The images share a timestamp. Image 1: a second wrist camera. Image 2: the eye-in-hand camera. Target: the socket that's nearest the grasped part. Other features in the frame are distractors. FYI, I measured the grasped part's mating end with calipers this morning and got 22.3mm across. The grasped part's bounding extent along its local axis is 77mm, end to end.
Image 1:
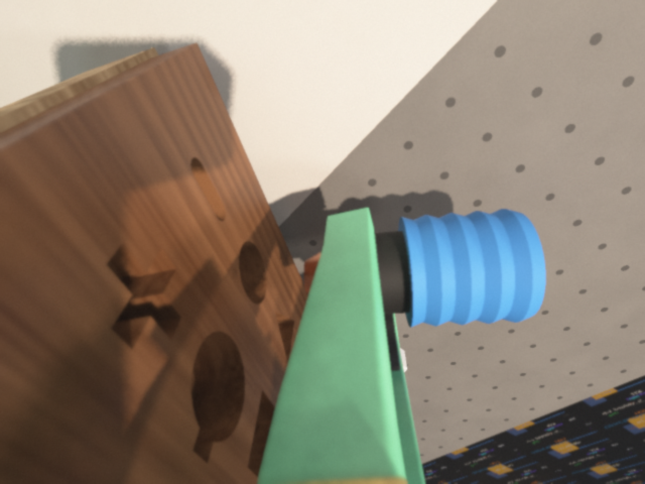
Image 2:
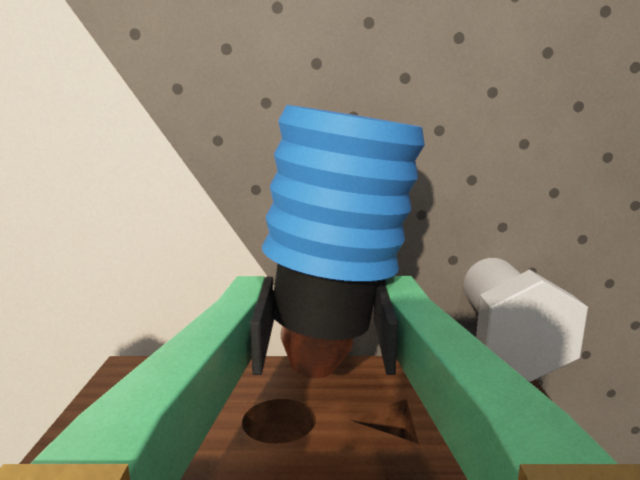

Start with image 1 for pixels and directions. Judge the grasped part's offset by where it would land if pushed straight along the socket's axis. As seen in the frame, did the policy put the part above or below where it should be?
Below

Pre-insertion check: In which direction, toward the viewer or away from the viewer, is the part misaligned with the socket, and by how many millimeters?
Away from the viewer, 9.4 mm

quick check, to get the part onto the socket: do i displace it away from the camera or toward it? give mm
toward the camera, 9.4 mm

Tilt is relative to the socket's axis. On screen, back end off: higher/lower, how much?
Lower, 7°

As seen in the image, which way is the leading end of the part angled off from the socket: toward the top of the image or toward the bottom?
top

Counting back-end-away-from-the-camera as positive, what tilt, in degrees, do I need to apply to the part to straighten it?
-6 degrees
